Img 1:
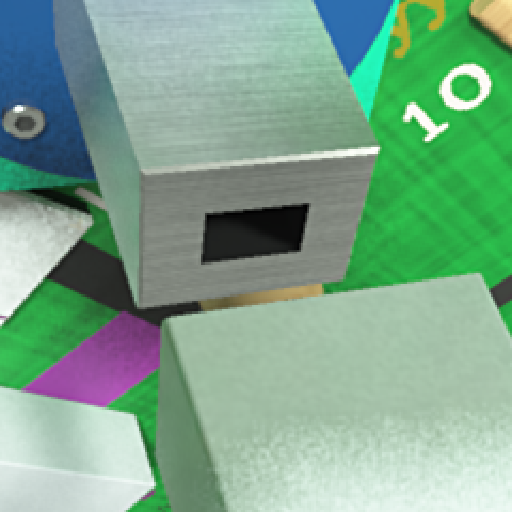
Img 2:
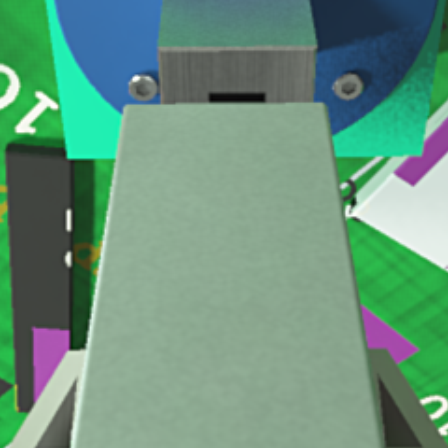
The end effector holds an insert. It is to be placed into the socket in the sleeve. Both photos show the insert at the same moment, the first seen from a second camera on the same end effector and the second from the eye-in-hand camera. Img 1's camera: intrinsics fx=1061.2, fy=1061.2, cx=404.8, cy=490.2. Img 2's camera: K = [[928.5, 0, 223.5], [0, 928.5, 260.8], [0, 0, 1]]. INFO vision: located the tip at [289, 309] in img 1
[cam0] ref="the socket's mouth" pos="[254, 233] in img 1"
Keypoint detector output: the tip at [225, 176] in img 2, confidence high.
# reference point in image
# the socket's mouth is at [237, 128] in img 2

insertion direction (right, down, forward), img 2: [0.00, -0.64, 0.77]
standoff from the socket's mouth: 11 mm
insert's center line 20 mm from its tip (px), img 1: [355, 482]
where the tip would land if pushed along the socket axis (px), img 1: [256, 223]
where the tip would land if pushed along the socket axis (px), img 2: [225, 128]
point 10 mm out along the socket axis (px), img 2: [238, 170]
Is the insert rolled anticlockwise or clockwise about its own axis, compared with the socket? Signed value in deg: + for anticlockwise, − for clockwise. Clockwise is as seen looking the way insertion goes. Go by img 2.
0
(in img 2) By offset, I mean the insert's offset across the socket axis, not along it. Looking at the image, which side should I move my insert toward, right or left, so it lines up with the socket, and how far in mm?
Right, 2 mm
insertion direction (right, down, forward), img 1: [-0.34, -0.85, 0.40]
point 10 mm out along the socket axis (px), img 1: [283, 309]
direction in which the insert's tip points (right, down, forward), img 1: [-0.34, -0.85, 0.40]
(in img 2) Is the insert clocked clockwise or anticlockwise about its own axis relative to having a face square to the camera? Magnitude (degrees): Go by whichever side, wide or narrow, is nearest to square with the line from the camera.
0°
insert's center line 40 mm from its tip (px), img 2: [227, 424]
